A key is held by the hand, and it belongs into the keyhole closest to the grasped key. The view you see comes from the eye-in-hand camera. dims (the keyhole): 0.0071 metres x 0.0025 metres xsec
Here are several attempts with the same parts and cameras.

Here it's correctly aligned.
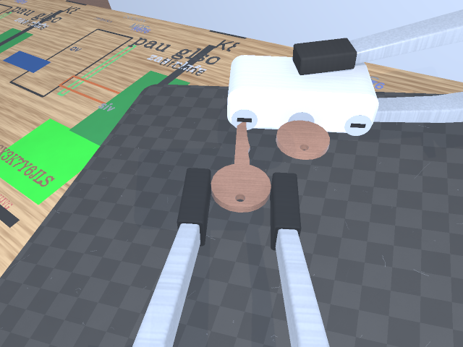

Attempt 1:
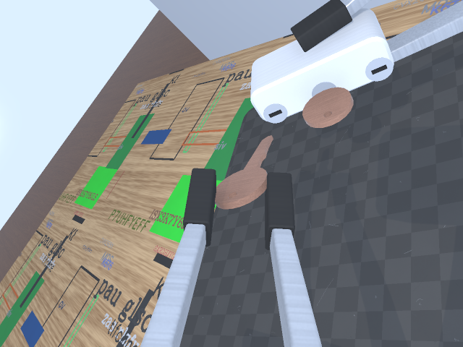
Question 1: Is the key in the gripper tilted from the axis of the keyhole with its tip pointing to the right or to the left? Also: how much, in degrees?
Right, 18°
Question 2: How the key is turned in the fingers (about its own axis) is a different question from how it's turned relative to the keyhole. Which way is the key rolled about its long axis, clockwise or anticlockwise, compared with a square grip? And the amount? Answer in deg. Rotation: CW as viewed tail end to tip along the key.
Anticlockwise, 28°
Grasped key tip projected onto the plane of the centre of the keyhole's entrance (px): (270, 108)

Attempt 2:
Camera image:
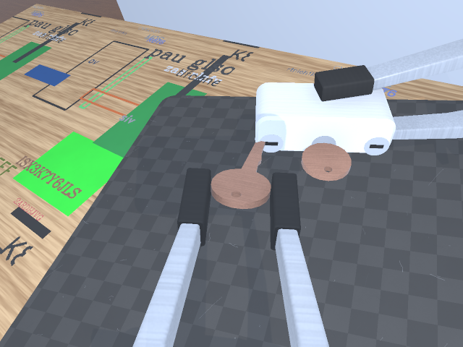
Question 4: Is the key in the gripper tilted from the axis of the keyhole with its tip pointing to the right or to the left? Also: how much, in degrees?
Right, 12°
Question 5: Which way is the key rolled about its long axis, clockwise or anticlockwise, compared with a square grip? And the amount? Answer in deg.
Clockwise, 2°
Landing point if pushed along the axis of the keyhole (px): (263, 128)

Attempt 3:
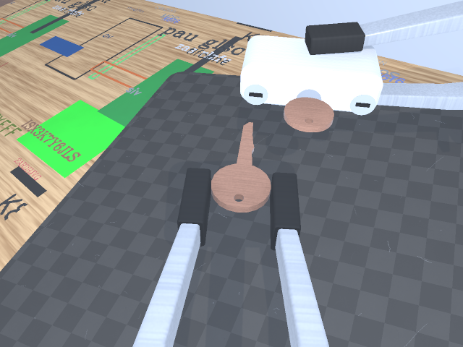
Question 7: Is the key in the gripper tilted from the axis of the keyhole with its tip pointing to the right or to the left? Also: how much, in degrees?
0°
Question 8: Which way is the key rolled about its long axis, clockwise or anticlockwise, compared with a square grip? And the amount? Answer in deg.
0°
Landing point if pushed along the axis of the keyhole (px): (255, 94)

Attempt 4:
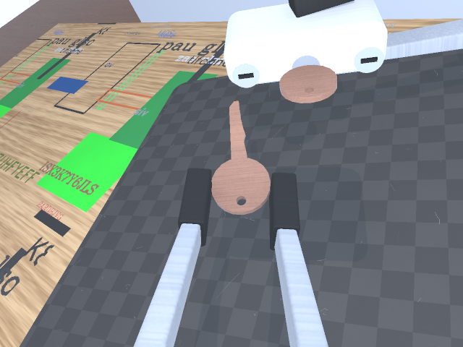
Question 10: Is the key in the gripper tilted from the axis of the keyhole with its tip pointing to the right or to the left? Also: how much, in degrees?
Left, 6°
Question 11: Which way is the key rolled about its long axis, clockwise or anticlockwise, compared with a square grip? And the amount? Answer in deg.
Anticlockwise, 8°
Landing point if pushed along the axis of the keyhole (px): (237, 88)

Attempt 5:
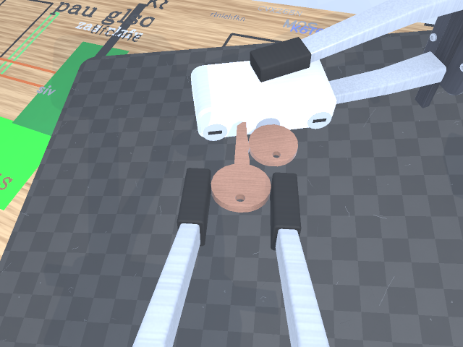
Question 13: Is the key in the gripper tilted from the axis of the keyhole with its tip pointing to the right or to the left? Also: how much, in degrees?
Right, 11°
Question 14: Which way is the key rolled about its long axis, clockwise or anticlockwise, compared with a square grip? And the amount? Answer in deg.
0°
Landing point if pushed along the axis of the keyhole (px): (242, 114)
